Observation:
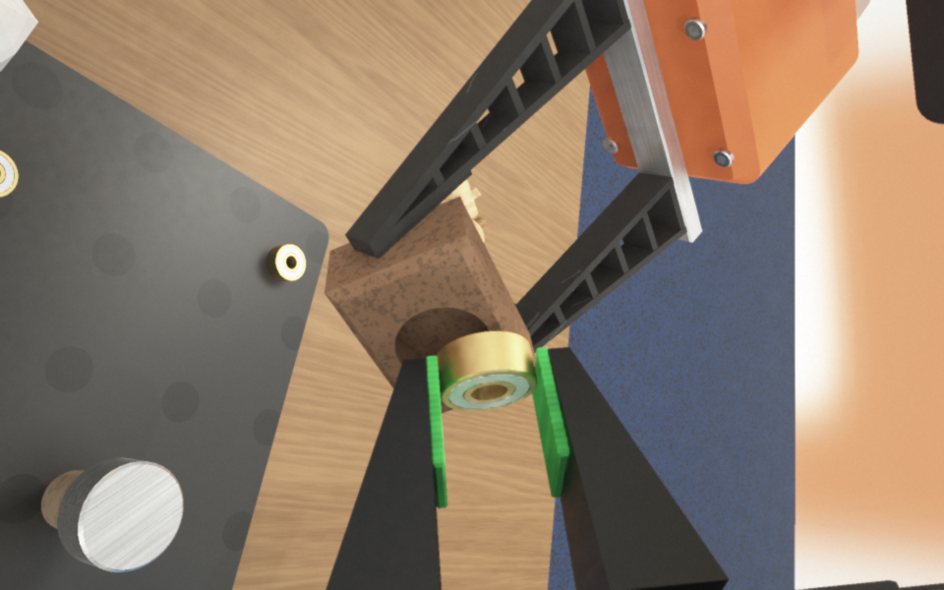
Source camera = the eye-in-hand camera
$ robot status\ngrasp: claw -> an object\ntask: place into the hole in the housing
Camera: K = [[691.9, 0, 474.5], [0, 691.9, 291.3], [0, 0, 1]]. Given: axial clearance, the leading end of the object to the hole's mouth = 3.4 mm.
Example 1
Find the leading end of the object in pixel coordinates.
(483, 354)
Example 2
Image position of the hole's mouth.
(443, 345)
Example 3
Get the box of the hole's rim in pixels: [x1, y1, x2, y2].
[394, 307, 491, 380]
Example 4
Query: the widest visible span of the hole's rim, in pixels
97
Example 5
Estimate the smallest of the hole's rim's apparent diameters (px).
72
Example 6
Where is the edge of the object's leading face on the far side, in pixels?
(484, 374)
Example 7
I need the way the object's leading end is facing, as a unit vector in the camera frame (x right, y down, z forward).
[-0.14, -0.84, 0.52]
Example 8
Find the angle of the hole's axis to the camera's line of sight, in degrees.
41.5
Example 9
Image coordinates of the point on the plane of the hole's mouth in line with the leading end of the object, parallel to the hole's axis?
(481, 342)
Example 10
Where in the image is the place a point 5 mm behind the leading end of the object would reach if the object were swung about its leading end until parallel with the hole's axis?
(486, 372)
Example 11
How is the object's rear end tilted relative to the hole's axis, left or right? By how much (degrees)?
1.3 degrees right
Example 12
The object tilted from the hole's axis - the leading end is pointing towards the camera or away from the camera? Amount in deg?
21.2 degrees towards
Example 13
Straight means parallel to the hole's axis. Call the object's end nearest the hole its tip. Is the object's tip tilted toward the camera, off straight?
Yes.
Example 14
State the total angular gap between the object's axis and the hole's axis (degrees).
21.3
